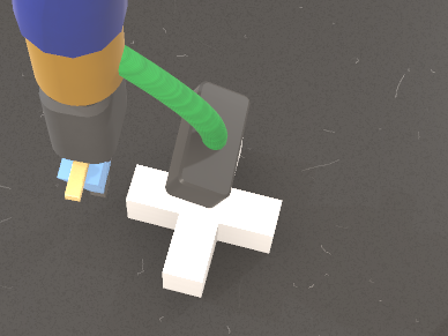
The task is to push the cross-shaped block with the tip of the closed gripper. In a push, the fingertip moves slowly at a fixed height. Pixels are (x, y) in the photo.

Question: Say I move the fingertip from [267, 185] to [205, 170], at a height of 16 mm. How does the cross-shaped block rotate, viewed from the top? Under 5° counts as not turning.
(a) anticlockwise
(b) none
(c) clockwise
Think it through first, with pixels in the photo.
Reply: In the photo, it goes mostly left.
The center of mass is at [203, 209].
The push's line passes above the center of mass.
Pushing left, above the center of mass, turns it counterclockwise.
Answer: a
